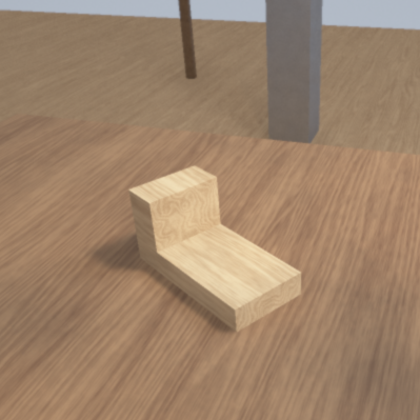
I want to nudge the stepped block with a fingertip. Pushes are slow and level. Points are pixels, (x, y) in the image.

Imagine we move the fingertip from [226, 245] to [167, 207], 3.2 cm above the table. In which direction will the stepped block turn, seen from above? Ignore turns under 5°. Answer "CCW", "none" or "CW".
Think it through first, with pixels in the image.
In the image, it goes mostly left.
The center of mass is at [202, 244]. Projected to the push's height, it's at [200, 227].
The push's line passes through the center of mass.
Pushing left, through the center of mass, slides it with almost no turn.
Answer: none
